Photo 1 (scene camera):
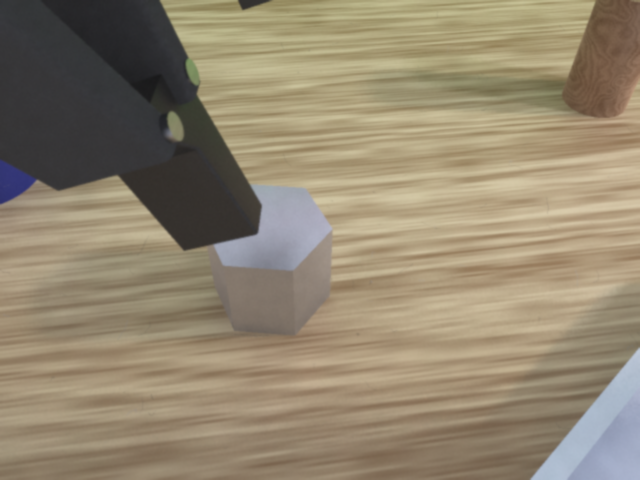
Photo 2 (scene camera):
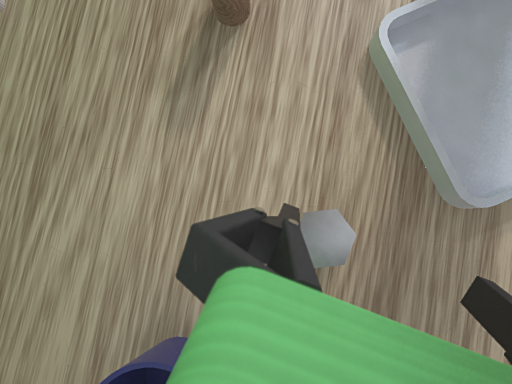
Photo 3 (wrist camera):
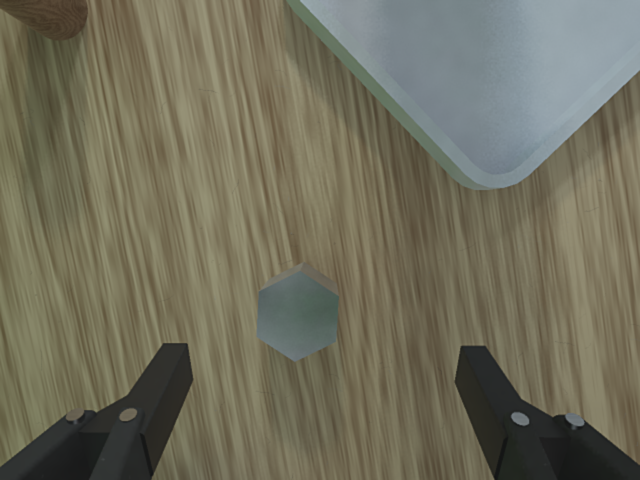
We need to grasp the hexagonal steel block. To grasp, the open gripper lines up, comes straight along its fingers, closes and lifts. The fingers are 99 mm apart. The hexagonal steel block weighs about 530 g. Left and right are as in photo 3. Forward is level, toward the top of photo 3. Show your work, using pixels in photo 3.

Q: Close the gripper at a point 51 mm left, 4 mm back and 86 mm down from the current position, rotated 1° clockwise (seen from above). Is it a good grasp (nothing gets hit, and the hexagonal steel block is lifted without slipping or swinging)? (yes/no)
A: Open fingertips: (152, 313) and (321, 317)
Their height above the table: 26 mm
Way in: a finger hits the hexagonal steel block at (320, 349).
Answer: no
